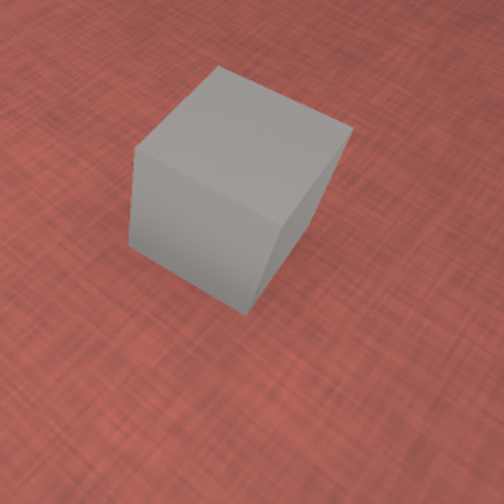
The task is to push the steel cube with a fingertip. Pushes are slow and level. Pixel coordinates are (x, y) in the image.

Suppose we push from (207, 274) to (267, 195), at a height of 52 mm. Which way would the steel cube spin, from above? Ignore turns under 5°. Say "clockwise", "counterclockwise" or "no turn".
counterclockwise
